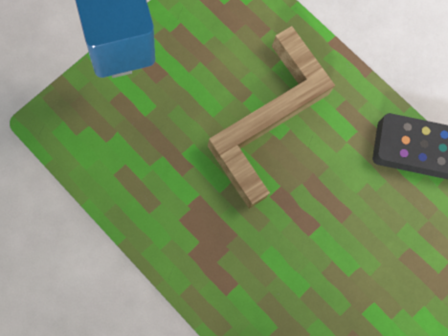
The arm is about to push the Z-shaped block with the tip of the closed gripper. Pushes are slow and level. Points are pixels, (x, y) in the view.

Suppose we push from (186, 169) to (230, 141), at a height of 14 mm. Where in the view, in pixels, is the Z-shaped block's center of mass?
(270, 116)

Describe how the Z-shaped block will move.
It slides along with almost no turn.
